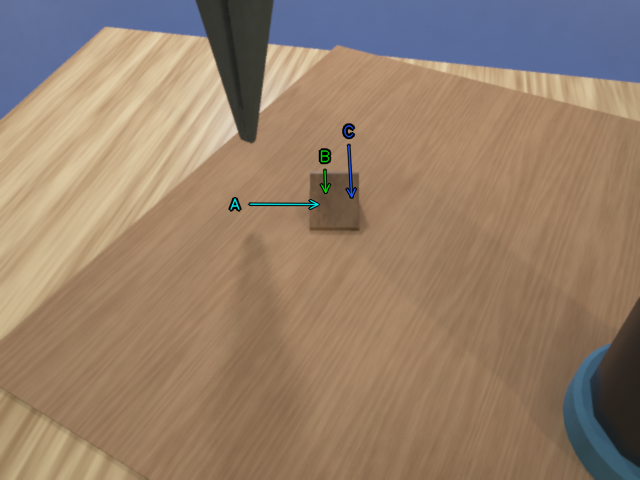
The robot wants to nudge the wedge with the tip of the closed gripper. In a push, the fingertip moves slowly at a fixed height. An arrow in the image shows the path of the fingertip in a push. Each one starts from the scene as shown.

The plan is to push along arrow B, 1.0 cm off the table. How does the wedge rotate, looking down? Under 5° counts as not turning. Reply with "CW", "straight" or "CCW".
CCW

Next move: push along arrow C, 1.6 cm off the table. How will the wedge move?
It slides, and turns clockwise by about 50° (seen from above).
